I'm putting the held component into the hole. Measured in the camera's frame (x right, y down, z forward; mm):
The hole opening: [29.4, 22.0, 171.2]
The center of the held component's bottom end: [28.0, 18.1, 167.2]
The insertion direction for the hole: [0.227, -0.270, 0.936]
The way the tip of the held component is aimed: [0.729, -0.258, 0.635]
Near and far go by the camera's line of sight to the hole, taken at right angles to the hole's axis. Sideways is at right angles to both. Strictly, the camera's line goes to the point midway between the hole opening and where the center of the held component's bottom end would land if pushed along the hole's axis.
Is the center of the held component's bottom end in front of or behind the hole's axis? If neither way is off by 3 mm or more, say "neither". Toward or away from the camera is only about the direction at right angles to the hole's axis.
In front

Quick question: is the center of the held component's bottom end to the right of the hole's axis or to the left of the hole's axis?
Left

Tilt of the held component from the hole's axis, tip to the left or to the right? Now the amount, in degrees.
Right, 33 deg

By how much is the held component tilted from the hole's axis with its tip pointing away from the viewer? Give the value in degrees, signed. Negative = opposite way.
-9
